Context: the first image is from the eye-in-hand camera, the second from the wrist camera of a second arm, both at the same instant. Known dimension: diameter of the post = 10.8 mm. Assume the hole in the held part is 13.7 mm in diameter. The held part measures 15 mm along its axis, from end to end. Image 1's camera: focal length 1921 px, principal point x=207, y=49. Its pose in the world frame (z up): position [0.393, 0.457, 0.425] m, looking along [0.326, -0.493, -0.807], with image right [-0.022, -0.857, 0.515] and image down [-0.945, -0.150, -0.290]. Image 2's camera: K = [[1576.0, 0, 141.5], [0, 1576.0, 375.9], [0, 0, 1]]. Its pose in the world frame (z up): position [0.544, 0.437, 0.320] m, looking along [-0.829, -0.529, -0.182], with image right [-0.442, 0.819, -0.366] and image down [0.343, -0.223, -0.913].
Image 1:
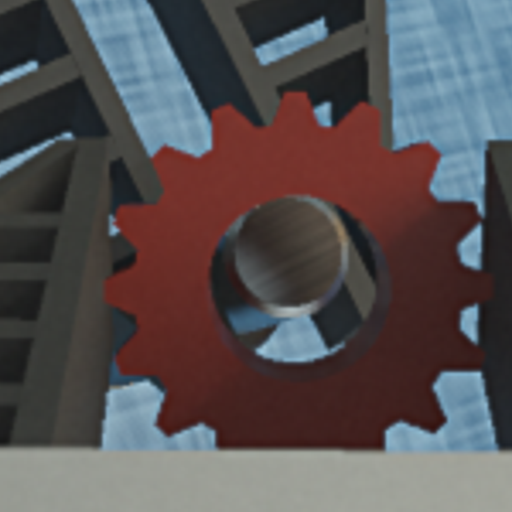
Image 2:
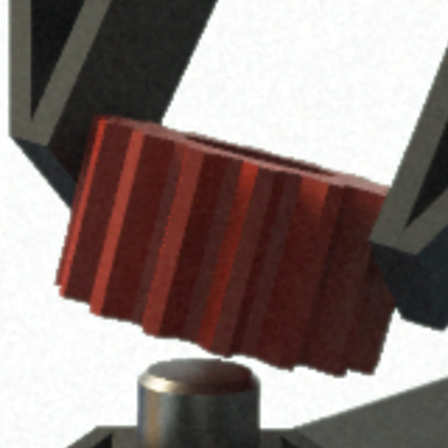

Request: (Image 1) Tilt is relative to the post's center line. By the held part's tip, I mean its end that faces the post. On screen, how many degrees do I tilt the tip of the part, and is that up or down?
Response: 8°, down
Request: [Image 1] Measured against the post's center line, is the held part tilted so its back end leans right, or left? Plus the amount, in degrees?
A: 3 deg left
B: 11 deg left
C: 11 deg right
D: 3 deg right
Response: B
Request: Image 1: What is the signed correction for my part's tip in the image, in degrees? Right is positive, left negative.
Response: -11°
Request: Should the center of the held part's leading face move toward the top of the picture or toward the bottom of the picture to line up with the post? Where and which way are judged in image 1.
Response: Up
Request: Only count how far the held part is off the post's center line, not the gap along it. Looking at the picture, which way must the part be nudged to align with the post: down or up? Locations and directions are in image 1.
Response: Up
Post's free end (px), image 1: x=288, y=252
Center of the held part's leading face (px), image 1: x=293, y=277
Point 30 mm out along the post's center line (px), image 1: x=381, y=209
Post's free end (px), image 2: x=199, y=370
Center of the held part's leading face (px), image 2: x=215, y=325
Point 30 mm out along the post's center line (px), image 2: x=207, y=13
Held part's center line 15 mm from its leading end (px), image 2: x=260, y=156
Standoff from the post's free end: 3.6 mm
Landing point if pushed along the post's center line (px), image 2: x=214, y=364
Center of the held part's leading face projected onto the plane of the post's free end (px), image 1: x=284, y=281
